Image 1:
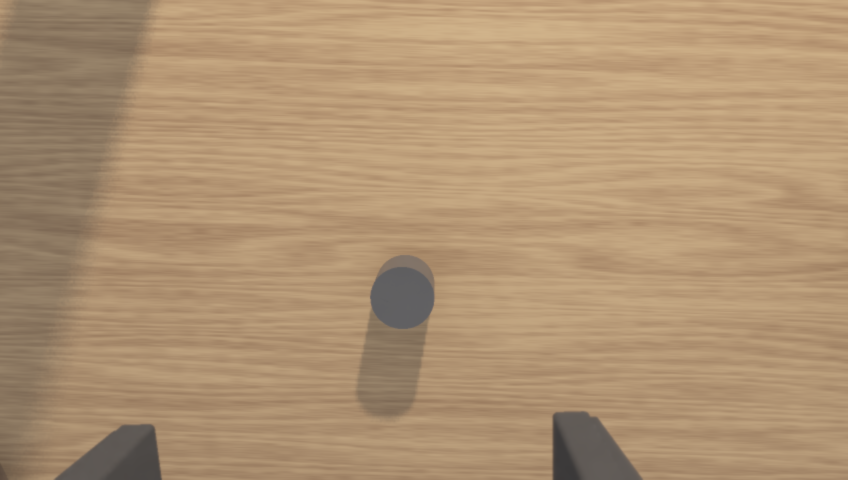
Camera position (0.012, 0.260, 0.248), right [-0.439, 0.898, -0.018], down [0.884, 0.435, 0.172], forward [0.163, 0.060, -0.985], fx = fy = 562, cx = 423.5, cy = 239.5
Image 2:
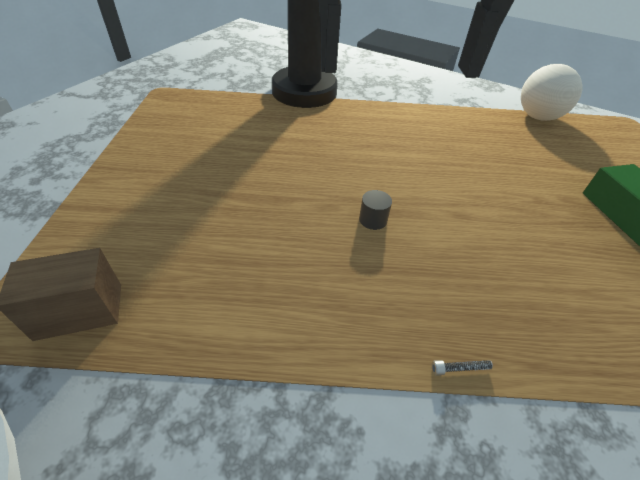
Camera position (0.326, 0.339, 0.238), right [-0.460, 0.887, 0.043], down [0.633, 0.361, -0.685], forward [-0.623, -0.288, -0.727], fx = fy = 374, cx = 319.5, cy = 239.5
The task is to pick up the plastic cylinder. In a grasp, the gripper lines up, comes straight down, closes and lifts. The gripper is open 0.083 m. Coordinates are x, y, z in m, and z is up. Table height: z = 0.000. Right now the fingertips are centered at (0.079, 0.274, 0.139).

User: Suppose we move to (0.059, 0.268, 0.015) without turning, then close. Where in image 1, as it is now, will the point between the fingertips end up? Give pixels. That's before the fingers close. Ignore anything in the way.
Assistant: (401, 254)

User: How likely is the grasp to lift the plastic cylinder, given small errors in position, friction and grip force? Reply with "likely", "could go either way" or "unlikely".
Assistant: could go either way

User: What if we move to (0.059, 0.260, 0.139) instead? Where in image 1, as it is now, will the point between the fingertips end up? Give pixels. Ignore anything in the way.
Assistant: (334, 353)

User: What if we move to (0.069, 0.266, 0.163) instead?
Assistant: (314, 476)
